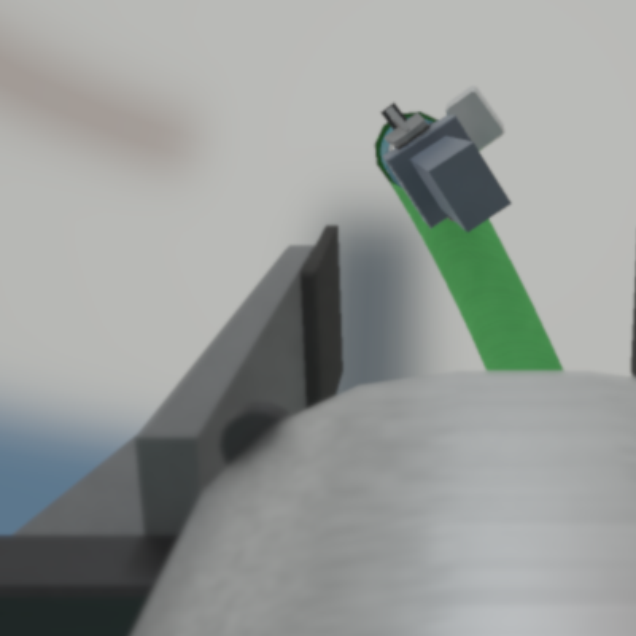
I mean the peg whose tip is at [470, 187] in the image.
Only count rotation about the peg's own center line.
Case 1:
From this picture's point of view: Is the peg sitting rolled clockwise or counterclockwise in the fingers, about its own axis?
clockwise
